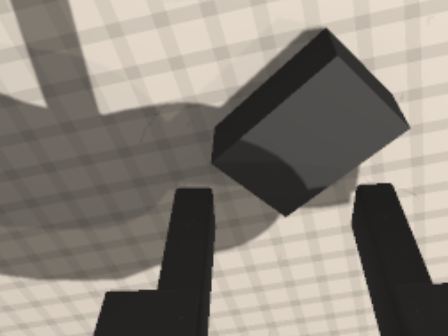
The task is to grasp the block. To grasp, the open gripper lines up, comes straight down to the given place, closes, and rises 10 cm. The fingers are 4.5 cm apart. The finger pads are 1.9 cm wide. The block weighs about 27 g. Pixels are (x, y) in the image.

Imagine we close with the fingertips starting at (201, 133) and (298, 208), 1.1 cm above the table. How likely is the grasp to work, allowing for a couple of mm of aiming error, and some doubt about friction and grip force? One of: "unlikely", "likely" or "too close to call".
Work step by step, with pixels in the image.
Way in: clear.
The fingers overlap it by 0.8 cm from their tips.
Width at the pads: 3.1 cm
Once gripped, the pads press on it head-on.
Weight: about 27 g
Center of mass: (304, 127), 2.1 cm horizontally from the middle of where it's gripped
The pads can hold that.
Answer: likely
